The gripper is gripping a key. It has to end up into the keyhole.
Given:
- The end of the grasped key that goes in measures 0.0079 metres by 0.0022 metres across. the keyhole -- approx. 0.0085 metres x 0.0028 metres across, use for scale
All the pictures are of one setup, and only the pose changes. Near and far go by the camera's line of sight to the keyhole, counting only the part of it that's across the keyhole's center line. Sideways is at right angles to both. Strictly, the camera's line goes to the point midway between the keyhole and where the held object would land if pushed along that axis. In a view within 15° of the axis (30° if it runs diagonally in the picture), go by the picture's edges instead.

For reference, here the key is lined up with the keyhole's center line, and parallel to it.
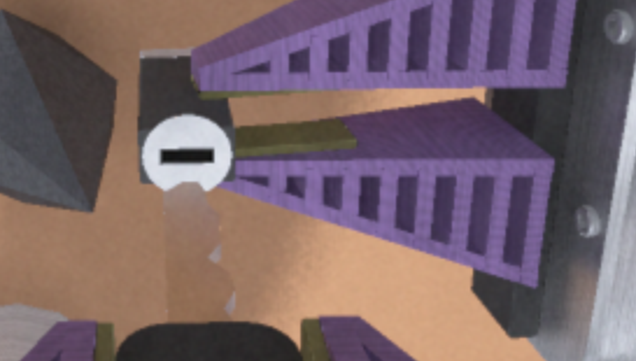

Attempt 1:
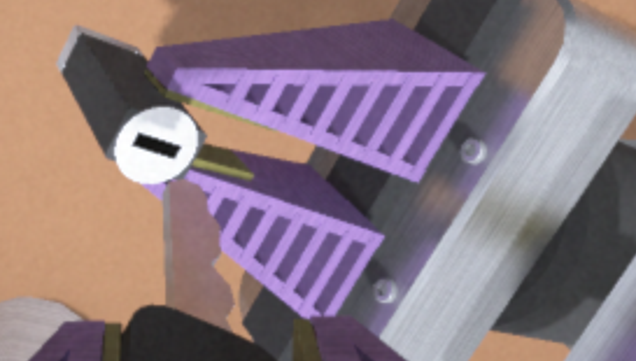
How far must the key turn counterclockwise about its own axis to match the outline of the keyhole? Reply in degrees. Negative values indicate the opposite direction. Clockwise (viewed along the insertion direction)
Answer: -1

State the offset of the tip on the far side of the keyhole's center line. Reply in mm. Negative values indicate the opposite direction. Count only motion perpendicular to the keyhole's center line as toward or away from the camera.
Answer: -1.2

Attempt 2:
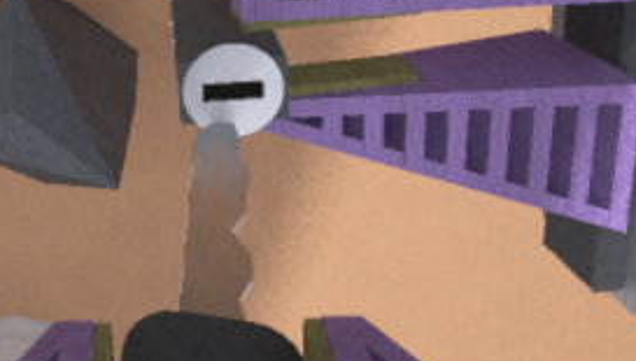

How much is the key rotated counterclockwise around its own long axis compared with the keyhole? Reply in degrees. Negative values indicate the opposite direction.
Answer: -10

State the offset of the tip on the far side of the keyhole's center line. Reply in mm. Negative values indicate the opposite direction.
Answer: 4.3

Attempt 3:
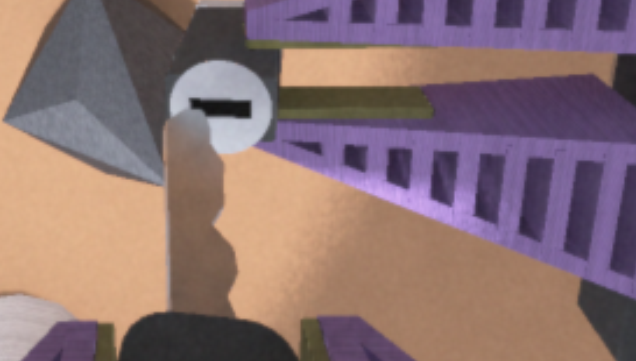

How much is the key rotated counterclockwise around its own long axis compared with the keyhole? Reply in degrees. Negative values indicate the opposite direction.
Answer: -13

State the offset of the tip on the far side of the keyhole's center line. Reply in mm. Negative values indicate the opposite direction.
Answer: 1.8

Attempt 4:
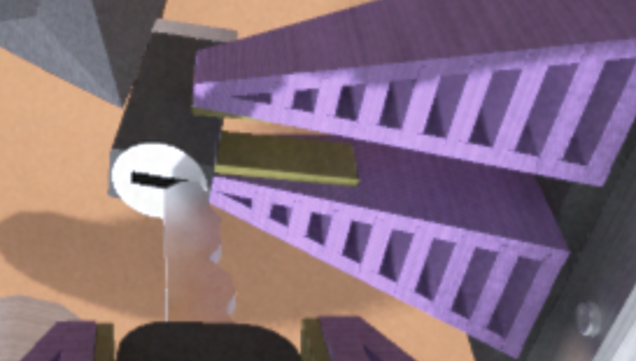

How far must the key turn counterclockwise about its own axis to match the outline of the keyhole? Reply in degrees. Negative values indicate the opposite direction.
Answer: -3

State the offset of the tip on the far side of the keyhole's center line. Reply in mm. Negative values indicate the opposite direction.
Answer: -0.8

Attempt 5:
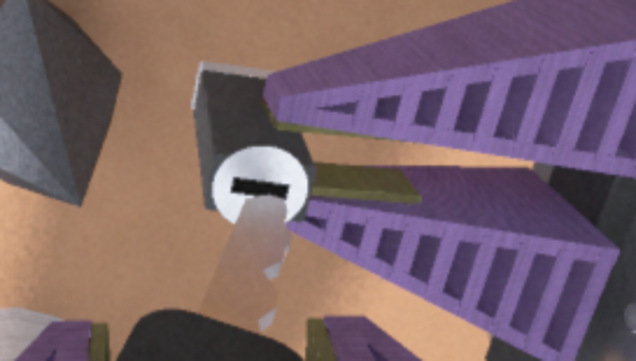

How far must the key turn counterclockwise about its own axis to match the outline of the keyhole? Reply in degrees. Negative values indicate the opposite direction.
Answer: 1

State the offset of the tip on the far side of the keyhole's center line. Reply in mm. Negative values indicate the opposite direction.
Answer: 0.8

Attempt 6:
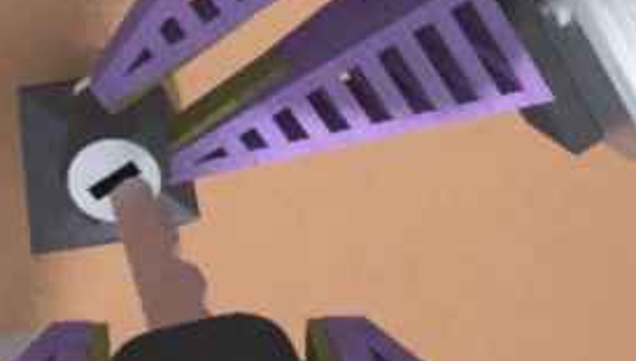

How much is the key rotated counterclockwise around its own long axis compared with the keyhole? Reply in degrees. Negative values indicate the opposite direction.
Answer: -28

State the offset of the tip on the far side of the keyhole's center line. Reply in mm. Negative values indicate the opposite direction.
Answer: -2.3
